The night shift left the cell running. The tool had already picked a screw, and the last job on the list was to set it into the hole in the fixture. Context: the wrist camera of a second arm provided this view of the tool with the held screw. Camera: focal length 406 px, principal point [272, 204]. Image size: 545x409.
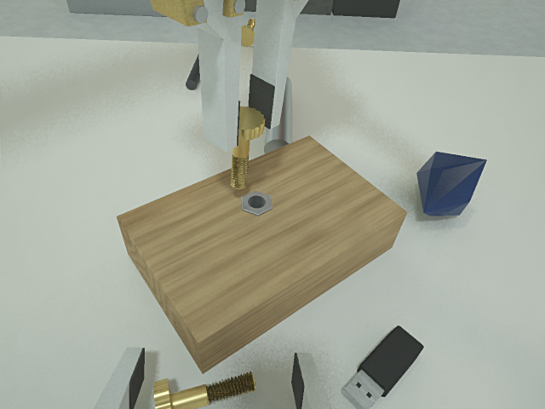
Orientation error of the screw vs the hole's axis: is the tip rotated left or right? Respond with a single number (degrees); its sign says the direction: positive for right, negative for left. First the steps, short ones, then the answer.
Tip at [238, 184]
30 mm back along its center line: [241, 132]
If it were straight, that would be at [239, 133]
The difference has a component of 2.4 px right
At about 2.31 px/mm, that's 2.4 / 2.31 = 1.0 mm
Its rear end leans asin(1.0 / 30) = 2° that way, so its tip points left
Final answer: -2
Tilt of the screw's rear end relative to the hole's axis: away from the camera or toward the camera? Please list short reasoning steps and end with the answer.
Tip at [238, 184]
30 mm back along its center line: [241, 132]
If it were straight, that would be at [239, 133]
The difference has a component of 1.6 px away from the camera
At about 1.37 px/mm, that's 1.6 / 1.37 = 1.2 mm
Its rear end leans asin(1.2 / 30) = 2° that way, so its tip points toward the camera
Final answer: Away
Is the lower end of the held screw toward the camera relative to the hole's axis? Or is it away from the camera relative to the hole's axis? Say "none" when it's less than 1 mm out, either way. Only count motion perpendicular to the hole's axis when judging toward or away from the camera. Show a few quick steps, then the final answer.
Tip at [238, 184], hole at [256, 201]
Gap along the axis ≈ 9.2 mm
Pushed straight in, it lands at [238, 198]
Its miss has a component of 3.2 px away from the camera
Scale that way ≈ 1.41 px/mm
Offset = 3.2 / 1.41 = 2.3 mm
Final answer: Away
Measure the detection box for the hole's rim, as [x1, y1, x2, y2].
[247, 195, 265, 208]
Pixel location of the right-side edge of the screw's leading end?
[246, 185]
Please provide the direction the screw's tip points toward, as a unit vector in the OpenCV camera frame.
[-0.10, 0.73, 0.68]
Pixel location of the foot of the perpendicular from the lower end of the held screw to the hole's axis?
[257, 188]
